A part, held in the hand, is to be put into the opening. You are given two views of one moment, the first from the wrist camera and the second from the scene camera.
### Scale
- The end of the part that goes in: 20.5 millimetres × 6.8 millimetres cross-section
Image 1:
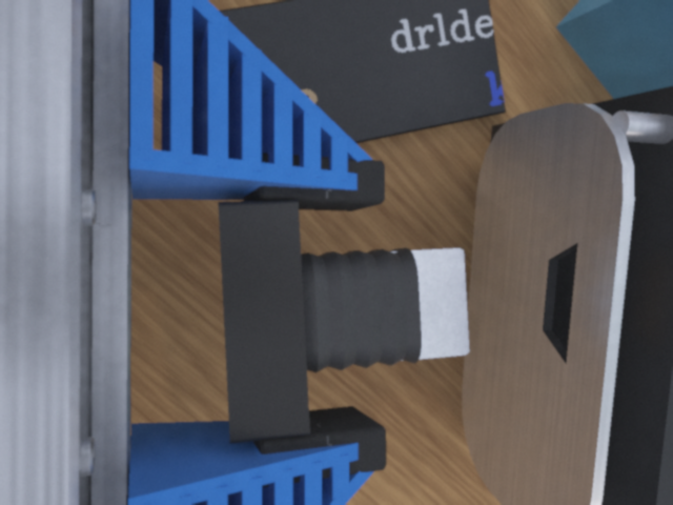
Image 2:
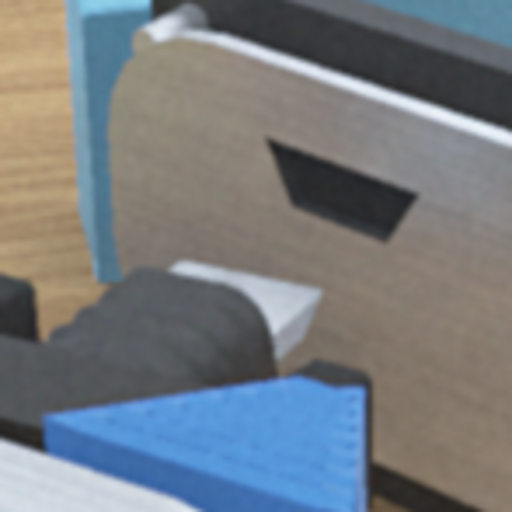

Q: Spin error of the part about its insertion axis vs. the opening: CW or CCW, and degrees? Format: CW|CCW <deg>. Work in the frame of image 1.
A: CCW 8
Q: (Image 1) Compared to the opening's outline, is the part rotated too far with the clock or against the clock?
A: against
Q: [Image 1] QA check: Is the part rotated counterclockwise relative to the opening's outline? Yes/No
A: Yes
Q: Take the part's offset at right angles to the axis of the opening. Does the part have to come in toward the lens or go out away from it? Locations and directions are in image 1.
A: in
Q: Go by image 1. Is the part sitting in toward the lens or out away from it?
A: out
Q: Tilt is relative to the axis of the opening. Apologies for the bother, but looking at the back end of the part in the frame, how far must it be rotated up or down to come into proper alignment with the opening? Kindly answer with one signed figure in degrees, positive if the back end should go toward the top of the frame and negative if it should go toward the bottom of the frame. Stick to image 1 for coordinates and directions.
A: +4°
